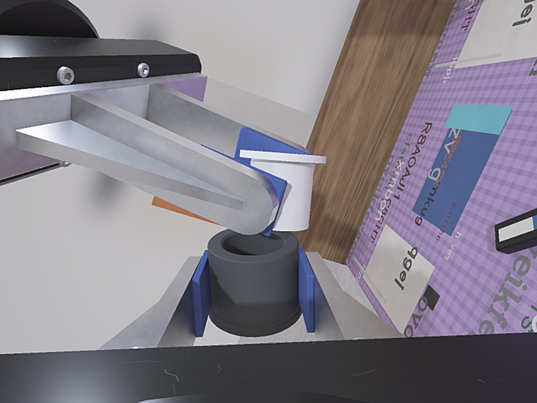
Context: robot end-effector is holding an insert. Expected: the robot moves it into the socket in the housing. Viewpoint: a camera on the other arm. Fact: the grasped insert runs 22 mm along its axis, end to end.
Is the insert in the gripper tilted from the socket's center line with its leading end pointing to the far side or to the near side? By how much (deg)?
near side, 10°

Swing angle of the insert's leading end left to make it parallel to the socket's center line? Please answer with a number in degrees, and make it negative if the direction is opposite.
-6

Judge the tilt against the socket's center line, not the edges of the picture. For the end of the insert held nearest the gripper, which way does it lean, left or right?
right

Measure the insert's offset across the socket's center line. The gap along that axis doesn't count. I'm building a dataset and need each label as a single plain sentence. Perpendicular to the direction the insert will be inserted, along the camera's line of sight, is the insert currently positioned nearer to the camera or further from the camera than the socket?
It is positioned nearer to the camera.

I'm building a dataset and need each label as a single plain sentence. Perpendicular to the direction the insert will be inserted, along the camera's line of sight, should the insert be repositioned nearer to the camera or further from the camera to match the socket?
It should be repositioned further from the camera.

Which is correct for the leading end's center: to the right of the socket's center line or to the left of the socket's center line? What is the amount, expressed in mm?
right, 7.8 mm

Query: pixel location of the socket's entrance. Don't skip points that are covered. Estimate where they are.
(253, 240)

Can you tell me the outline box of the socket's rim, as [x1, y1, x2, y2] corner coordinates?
[222, 229, 283, 254]

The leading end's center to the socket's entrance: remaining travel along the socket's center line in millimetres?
8.0 mm

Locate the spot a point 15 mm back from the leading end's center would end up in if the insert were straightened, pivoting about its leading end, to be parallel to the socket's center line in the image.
(276, 176)
